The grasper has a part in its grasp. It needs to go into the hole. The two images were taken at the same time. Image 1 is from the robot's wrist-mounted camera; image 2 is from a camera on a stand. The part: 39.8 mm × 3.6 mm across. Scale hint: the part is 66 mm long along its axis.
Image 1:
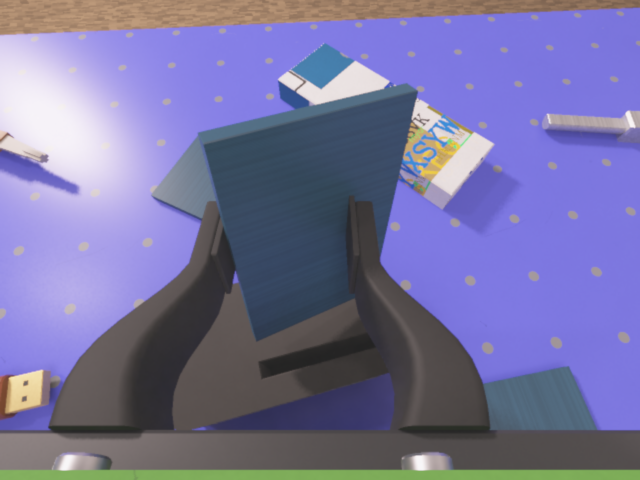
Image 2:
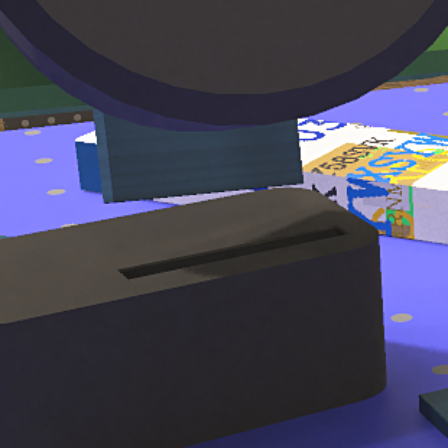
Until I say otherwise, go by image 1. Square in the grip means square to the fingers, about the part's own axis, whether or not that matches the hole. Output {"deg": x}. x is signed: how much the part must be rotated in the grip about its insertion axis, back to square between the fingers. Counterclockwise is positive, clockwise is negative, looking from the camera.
{"deg": -27}
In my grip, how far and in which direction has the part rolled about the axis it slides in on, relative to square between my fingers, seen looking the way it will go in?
27° counterclockwise
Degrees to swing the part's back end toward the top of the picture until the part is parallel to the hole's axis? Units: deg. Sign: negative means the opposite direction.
-17
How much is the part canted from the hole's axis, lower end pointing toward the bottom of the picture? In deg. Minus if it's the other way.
17
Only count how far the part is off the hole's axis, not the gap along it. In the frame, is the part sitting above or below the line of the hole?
Above
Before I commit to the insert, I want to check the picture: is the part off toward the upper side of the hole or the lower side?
It's off toward the upper side in the picture.
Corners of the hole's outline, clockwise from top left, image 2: [119, 270], [336, 225], [348, 233], [129, 278]
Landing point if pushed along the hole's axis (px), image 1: [315, 315]
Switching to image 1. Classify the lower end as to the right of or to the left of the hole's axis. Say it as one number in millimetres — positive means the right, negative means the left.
-3.1
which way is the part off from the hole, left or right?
left
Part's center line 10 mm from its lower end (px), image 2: [201, 138]
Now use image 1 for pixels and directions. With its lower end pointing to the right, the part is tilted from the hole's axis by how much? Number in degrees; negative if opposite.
0
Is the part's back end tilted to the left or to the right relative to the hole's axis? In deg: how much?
0 degrees
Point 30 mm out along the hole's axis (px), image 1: [327, 337]
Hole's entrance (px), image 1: [325, 352]
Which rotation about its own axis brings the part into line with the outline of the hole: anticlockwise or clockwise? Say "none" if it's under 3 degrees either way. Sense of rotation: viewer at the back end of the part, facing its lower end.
Clockwise
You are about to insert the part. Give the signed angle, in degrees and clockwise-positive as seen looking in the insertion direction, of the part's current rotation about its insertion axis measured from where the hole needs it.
-12°
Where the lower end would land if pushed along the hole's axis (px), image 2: [211, 231]
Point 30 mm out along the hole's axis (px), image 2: [222, 86]
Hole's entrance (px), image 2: [236, 251]
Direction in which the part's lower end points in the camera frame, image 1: [-0.01, 0.66, 0.75]
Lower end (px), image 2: [207, 193]
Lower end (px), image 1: [315, 310]
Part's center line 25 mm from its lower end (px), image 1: [315, 260]
